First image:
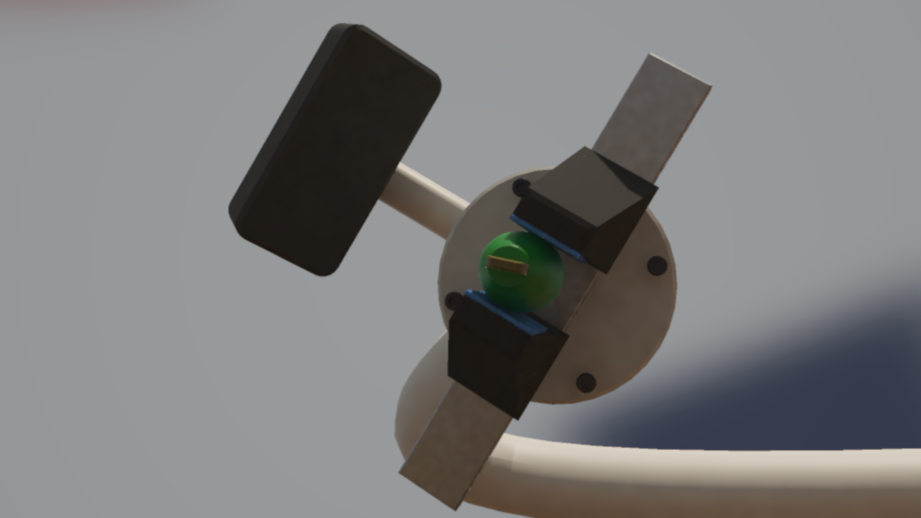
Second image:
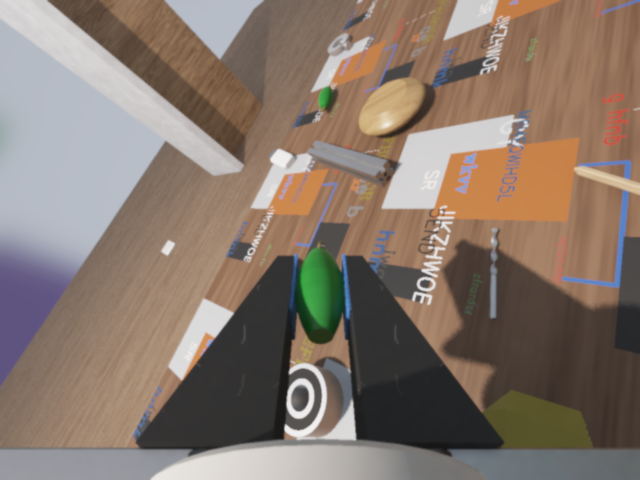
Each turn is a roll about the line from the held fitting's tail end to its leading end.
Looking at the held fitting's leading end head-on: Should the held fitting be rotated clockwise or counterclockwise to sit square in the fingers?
clockwise
